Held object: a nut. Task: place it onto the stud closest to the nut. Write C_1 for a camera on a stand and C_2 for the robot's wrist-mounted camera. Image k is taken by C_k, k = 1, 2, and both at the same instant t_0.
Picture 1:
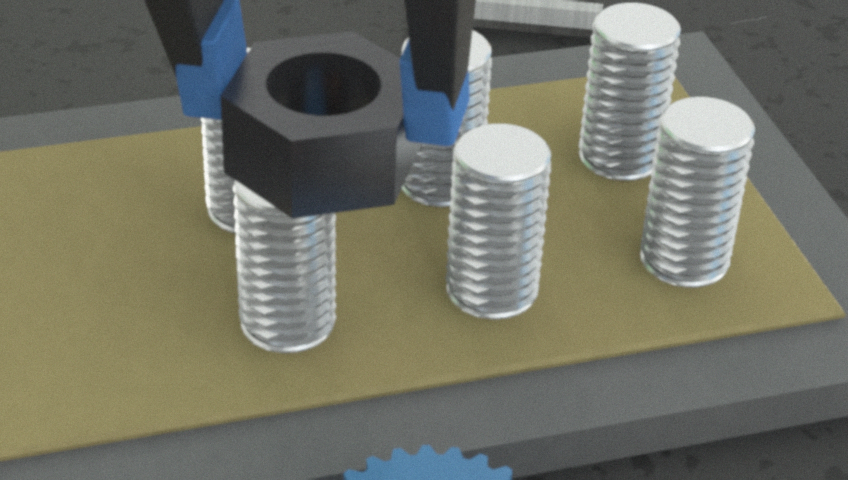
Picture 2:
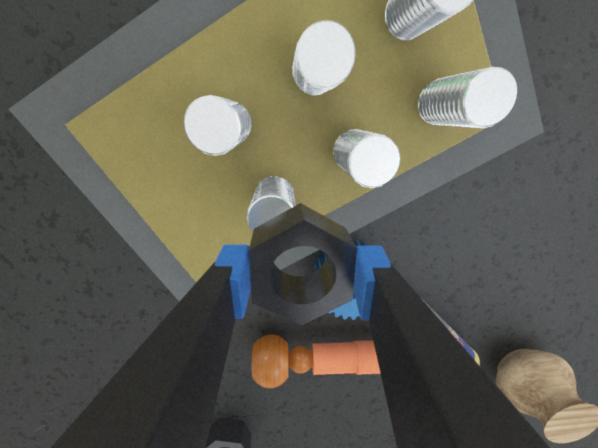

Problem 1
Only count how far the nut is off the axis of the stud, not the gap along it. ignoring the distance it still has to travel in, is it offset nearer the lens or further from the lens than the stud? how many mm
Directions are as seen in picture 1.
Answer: nearer the lens, 10.8 mm
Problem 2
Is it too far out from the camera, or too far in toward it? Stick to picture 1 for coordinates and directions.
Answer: Too far in toward the camera, 10.8 mm.
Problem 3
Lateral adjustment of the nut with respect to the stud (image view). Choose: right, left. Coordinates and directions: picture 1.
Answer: Left
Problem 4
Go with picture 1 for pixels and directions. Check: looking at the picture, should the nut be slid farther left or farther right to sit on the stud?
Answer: Farther left
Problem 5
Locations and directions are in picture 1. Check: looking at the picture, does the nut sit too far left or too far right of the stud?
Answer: Too far right
